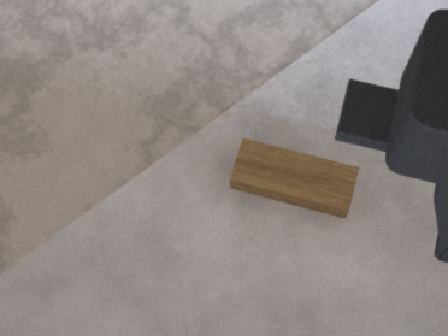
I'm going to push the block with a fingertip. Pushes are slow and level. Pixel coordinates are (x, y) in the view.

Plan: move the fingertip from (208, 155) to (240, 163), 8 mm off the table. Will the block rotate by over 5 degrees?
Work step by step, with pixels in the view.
In the view, it goes mostly right.
The center of mass is at (293, 177).
The push's line passes through the center of mass.
Pushing right, through the center of mass, slides it with almost no turn.
Answer: No.
